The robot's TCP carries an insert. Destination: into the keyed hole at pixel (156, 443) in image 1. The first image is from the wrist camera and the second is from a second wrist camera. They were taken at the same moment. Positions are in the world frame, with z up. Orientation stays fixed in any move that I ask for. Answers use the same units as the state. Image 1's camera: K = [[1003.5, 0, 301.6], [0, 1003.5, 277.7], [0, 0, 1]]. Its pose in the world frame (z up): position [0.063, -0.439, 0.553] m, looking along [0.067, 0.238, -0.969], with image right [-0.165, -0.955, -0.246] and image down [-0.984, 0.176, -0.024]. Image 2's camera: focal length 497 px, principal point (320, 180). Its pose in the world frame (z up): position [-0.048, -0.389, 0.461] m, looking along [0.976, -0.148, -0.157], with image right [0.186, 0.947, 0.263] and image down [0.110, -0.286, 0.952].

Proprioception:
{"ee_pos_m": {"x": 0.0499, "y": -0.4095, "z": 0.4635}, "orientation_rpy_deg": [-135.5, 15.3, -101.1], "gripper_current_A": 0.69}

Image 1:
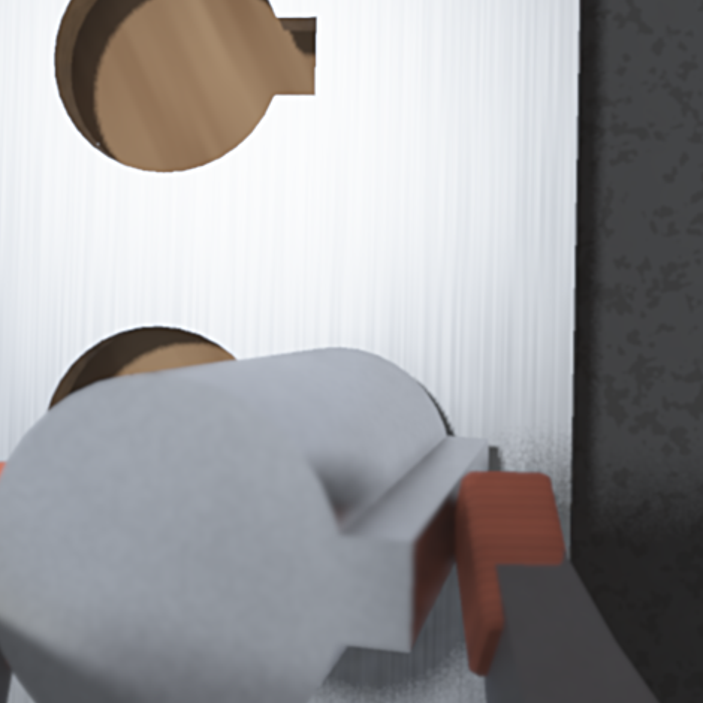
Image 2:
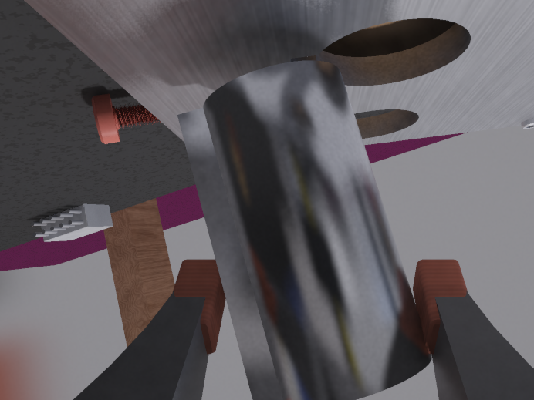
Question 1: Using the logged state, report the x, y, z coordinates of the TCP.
{"x": 0.0499, "y": -0.4095, "z": 0.4635}
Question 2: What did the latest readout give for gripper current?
0.69 A
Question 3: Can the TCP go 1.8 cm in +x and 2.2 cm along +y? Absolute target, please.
{"x": 0.0679, "y": -0.3875, "z": 0.4635}
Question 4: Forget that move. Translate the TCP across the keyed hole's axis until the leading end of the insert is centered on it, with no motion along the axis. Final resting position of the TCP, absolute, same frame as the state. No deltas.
{"x": 0.0550, "y": -0.3850, "z": 0.4670}
